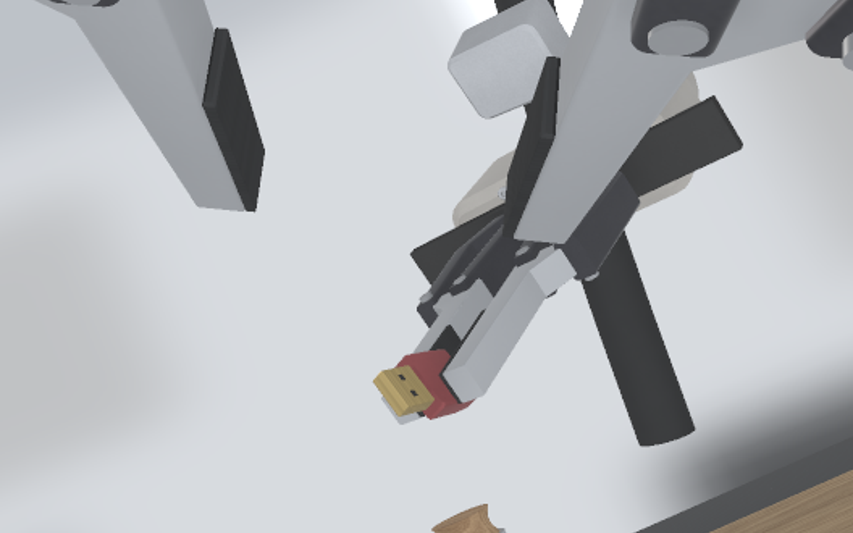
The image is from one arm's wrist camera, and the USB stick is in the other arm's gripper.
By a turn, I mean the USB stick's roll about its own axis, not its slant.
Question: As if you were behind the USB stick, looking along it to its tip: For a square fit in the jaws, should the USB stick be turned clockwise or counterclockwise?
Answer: Counterclockwise

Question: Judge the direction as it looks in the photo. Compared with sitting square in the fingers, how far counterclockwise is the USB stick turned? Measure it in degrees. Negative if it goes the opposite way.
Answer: 23
